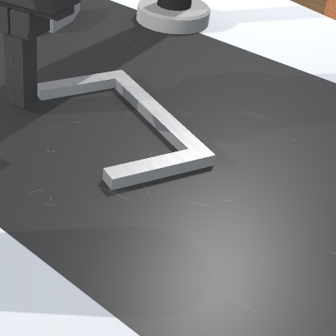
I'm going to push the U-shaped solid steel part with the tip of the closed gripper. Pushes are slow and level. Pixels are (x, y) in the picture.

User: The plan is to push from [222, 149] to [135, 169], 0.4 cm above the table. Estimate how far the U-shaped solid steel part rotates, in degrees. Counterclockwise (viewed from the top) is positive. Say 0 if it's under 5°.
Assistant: -32
